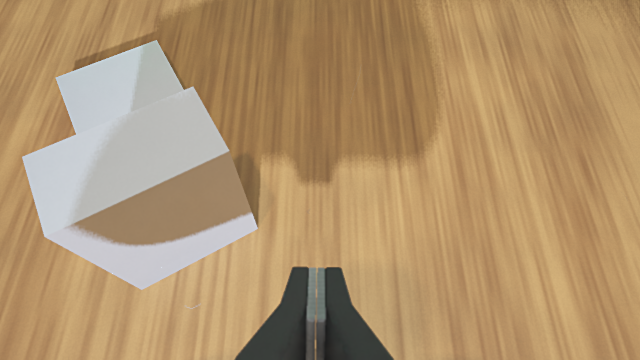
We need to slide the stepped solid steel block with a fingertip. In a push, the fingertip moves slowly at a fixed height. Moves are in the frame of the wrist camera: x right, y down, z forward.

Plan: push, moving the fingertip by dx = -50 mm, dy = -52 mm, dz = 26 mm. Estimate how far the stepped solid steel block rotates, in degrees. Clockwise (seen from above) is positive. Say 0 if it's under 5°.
-20

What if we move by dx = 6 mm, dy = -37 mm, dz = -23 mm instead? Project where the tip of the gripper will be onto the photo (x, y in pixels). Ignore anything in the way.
(340, 176)

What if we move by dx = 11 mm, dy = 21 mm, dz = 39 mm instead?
(344, 321)

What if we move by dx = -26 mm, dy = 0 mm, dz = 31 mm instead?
(250, 274)

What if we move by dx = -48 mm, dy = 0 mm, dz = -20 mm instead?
(126, 323)

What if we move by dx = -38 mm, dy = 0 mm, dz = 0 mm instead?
(191, 298)

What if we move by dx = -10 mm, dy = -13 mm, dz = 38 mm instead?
(291, 238)
